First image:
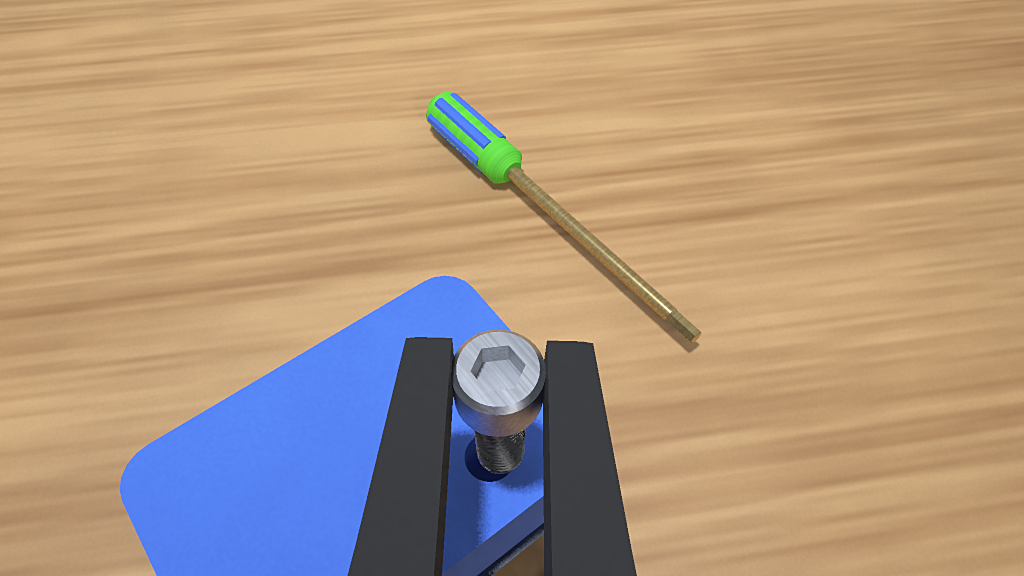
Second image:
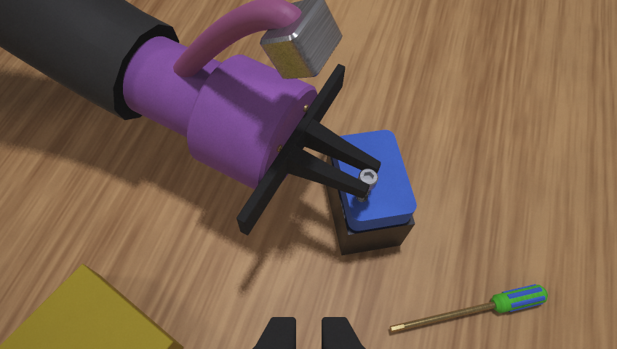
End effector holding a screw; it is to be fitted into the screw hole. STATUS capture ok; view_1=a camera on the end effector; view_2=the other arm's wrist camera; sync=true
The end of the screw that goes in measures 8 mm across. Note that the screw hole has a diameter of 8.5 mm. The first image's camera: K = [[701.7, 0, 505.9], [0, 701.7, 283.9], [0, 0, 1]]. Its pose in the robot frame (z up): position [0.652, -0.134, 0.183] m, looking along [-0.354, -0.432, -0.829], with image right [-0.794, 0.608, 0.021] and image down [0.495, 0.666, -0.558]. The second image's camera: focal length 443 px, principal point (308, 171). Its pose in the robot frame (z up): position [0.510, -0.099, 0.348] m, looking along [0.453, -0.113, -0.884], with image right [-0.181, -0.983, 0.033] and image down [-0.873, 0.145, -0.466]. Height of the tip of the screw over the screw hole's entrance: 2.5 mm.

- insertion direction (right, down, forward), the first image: [-0.02, 0.56, 0.83]
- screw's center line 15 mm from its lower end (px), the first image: (499, 414)
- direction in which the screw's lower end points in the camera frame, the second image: [-0.04, 0.49, 0.87]
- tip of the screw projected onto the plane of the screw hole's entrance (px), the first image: (500, 457)
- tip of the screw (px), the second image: (361, 197)
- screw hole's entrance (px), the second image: (362, 196)
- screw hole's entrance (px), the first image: (489, 456)
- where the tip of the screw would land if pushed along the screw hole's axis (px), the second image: (361, 198)
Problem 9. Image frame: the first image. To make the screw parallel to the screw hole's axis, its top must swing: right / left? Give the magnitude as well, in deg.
1° right
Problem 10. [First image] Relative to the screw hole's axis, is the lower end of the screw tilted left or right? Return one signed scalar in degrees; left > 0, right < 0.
-1
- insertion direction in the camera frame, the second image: [-0.03, 0.47, 0.88]
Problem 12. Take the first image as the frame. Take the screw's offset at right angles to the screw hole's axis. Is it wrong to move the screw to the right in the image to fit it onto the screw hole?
Yes
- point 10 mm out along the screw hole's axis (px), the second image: (364, 190)
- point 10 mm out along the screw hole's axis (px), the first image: (489, 434)
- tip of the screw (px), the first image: (500, 451)
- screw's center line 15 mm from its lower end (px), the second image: (364, 187)
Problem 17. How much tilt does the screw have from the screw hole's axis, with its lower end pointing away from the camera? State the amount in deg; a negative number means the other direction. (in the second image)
-1
